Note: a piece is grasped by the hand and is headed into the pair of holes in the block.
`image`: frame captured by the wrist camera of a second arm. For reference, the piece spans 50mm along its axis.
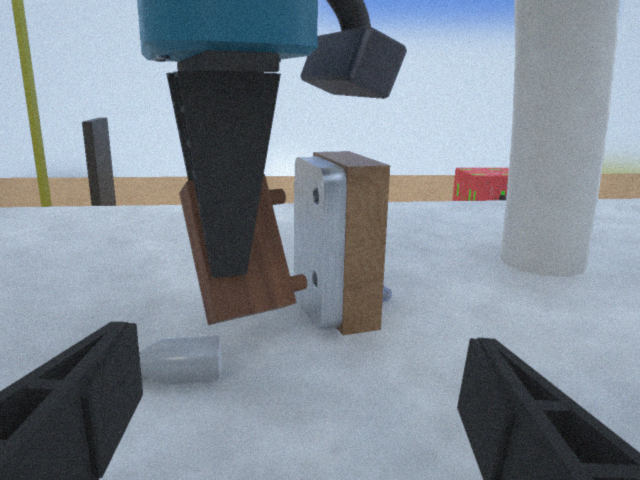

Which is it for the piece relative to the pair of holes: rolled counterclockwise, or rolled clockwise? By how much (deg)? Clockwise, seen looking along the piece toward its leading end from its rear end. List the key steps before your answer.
Across its leading end, its midline runs from [281, 189] to [306, 288]
Matched to the pair of holes, that would run from [293, 186] to [293, 286]
So it's rolled about 30° counterclockwise
Answer: 30° counterclockwise

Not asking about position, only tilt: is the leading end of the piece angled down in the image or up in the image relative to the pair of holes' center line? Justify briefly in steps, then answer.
Leading end at [293, 238]
50 mm back along its center line: [197, 253]
If it were straight, that would be at [193, 246]
The difference has a component of 7.6 px down in the image
At about 2.12 px/mm, that's 7.6 / 2.12 = 3.6 mm
Its rear end leans asin(3.6 / 50) = 4° that way, so its leading end points up in the image
Answer: Up

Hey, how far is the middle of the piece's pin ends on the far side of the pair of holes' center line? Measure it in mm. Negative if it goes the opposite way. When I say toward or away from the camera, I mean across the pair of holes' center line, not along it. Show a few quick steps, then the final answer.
Leading end at [293, 238], pair of holes at [315, 238]
Gap along the axis ≈ 12.4 mm
Pushed straight in, it lands at [316, 236]
Its miss has a component of 1.6 px toward the camera
Scale that way ≈ 0.58 px/mm
Offset = 1.6 / 0.58 = 2.8 mm
Answer: -2.8

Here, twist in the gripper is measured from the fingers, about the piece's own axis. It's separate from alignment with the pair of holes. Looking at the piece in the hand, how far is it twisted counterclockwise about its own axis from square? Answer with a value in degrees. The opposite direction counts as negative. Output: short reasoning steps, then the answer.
Across its leading end, its midline runs from [281, 189] to [306, 288]
Square in the fingers, that would run from [293, 186] to [293, 286]
So it's rolled about 30° counterclockwise
Answer: 30

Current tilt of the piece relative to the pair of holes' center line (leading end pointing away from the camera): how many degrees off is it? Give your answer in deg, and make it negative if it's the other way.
11

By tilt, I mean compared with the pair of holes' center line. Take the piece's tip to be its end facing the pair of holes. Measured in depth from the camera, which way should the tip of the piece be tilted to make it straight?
Toward the camera
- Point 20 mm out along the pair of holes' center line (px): [278, 241]
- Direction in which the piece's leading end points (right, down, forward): [0.86, -0.14, 0.49]
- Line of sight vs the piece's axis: 63°
